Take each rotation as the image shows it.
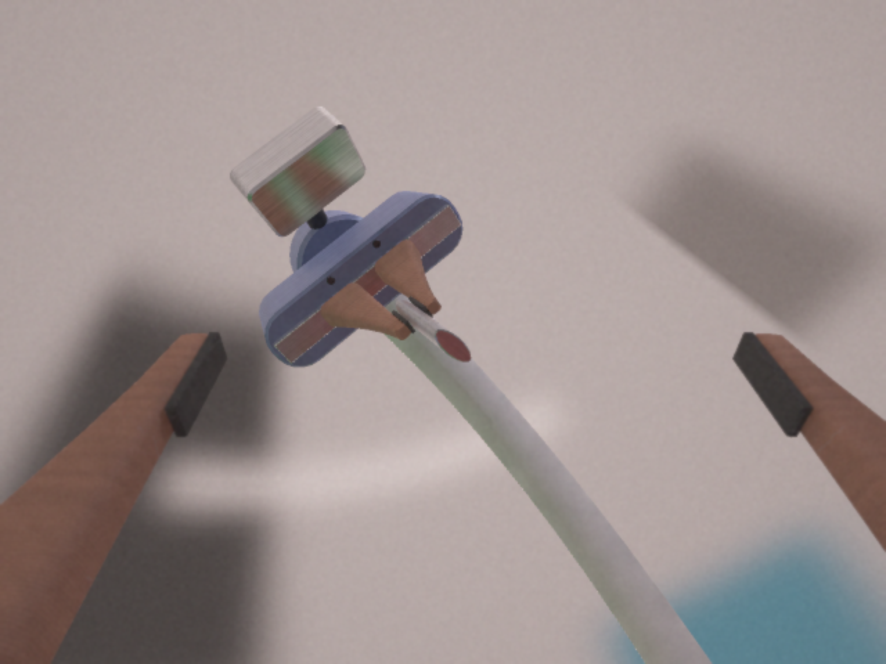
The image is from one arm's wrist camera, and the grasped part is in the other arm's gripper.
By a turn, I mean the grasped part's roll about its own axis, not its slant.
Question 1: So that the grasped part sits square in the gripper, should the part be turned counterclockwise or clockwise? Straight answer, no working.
Clockwise
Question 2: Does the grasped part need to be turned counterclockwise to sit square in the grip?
No
